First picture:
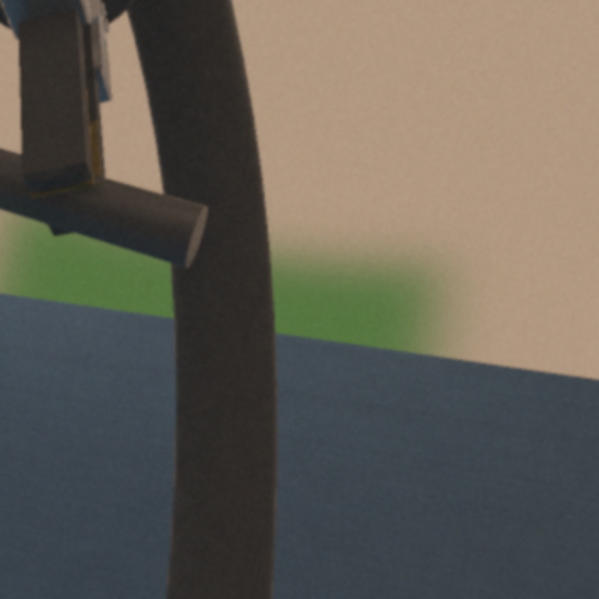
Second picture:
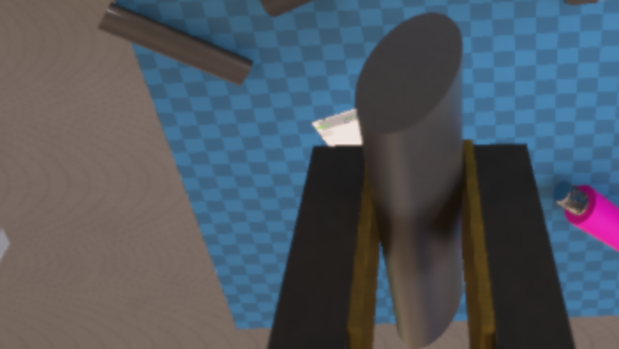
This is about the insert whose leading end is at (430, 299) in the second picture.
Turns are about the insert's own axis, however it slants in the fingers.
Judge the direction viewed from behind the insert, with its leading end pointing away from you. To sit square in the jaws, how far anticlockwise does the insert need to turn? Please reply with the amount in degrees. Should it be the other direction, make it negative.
29
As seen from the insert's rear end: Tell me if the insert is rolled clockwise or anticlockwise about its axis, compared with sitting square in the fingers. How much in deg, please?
clockwise, 29 deg
